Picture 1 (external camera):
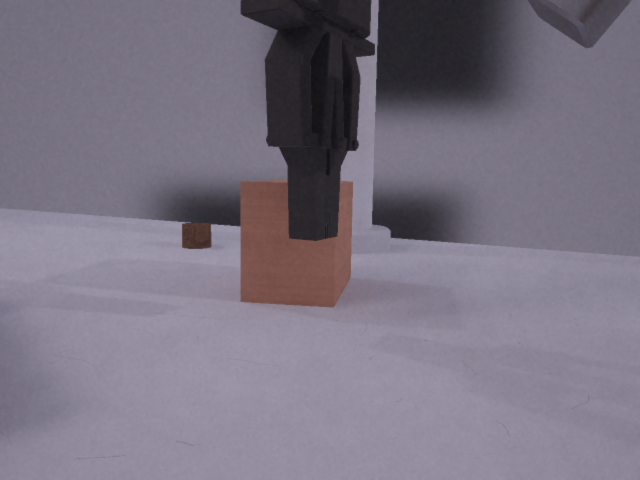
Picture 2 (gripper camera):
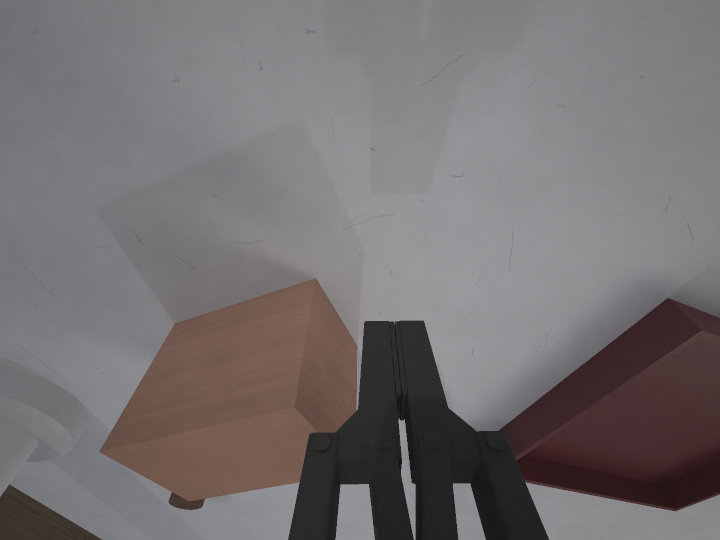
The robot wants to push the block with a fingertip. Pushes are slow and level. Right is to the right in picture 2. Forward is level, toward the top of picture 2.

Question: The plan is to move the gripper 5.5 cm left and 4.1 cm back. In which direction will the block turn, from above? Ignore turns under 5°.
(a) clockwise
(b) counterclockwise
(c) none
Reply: c

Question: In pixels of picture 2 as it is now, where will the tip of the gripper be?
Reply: [264, 397]

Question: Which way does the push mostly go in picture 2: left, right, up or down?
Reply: left

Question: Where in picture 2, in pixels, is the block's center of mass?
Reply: [253, 388]

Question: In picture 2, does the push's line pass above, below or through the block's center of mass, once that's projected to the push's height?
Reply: Through it
